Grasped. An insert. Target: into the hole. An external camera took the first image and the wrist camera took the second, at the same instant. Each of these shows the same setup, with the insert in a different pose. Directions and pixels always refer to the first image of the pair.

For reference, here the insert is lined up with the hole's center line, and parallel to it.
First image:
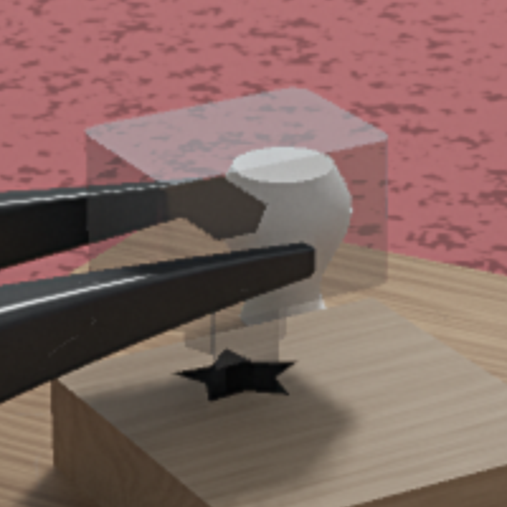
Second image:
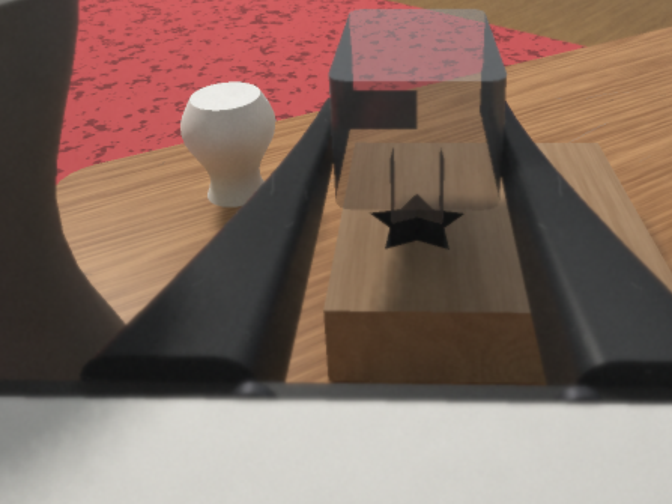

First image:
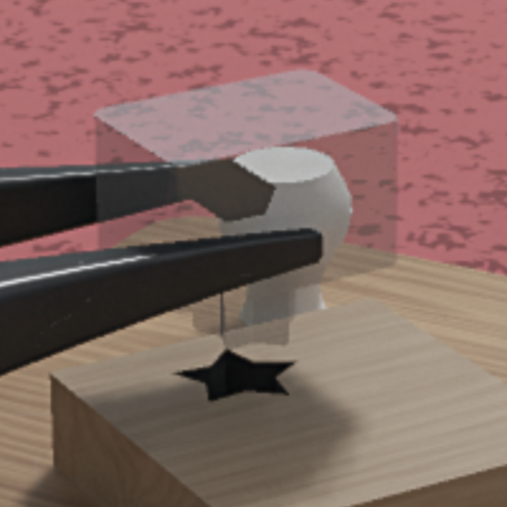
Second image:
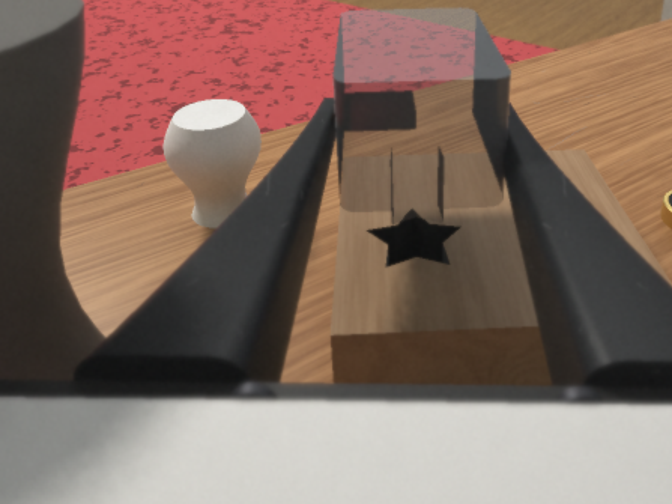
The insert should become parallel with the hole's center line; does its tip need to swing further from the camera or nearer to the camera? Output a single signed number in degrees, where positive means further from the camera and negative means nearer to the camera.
0
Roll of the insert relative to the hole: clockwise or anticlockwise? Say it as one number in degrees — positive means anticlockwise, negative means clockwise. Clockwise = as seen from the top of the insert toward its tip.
0
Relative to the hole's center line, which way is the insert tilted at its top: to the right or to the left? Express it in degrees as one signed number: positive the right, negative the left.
0
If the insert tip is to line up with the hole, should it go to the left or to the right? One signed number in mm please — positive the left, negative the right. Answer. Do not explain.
1.8

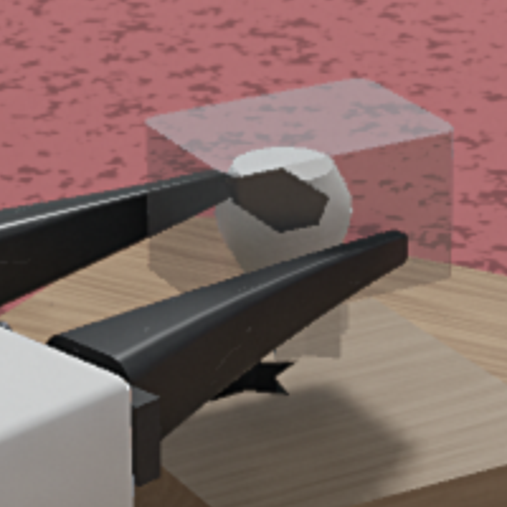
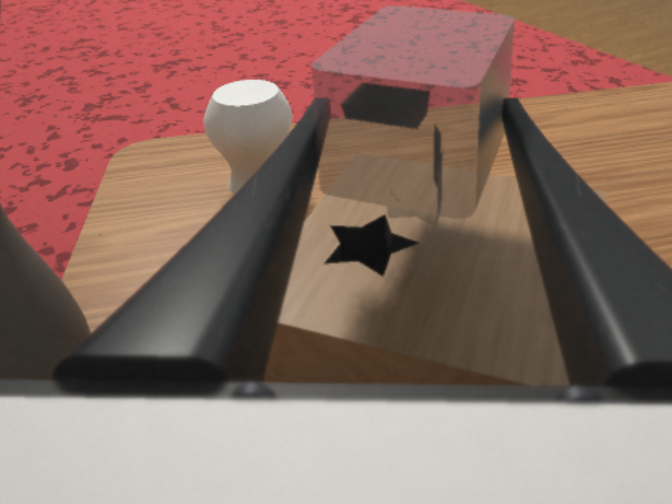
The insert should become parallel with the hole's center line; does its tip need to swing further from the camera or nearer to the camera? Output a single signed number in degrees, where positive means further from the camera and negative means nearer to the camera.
0
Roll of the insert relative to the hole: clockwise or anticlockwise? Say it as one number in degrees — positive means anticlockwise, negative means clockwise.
-1
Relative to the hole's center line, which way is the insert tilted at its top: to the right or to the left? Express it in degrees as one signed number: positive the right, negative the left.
0
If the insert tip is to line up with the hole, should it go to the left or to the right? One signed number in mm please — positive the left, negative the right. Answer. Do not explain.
11.8

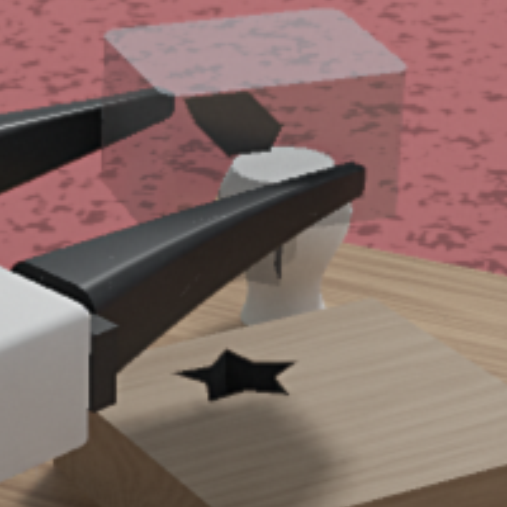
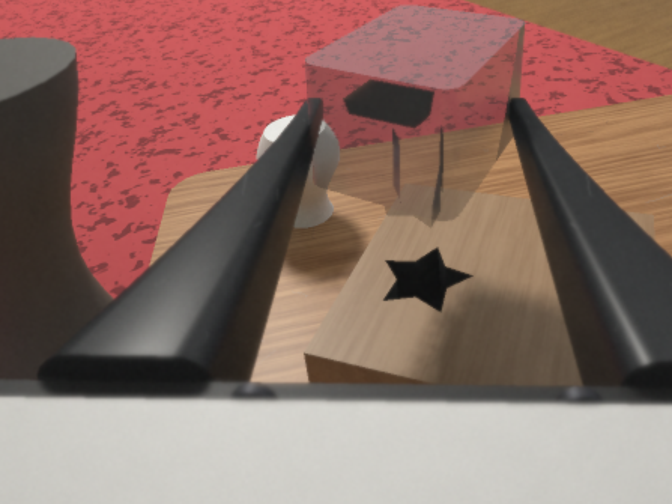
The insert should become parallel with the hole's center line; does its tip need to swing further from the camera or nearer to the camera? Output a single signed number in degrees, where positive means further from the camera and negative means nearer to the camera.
-2
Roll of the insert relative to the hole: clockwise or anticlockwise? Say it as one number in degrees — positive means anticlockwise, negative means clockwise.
-7
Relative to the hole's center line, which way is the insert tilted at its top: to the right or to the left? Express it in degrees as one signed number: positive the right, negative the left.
3
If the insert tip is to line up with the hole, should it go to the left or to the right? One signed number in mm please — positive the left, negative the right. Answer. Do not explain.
1.3

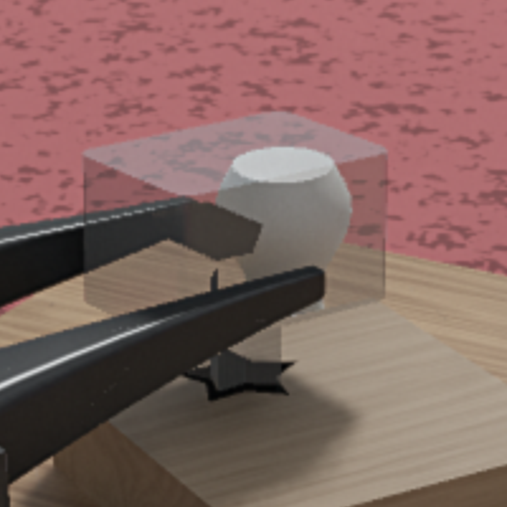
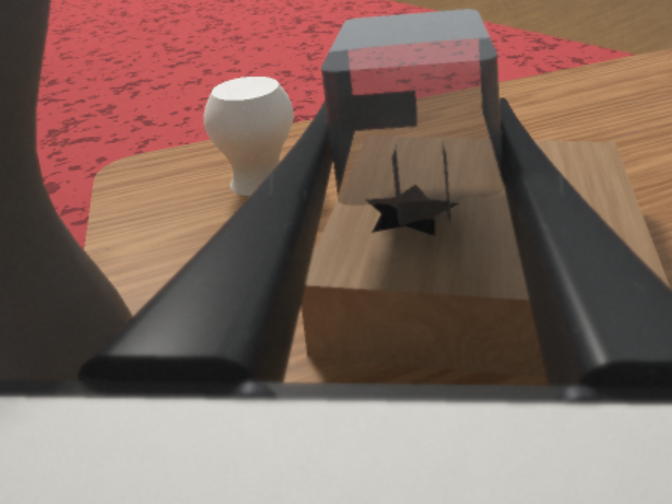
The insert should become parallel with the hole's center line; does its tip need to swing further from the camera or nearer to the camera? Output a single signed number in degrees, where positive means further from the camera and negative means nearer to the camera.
4
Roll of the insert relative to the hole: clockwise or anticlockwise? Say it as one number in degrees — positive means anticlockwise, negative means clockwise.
7
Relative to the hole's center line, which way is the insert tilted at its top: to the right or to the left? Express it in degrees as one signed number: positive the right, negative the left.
1
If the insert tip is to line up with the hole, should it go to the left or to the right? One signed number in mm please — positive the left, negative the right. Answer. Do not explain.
-0.6
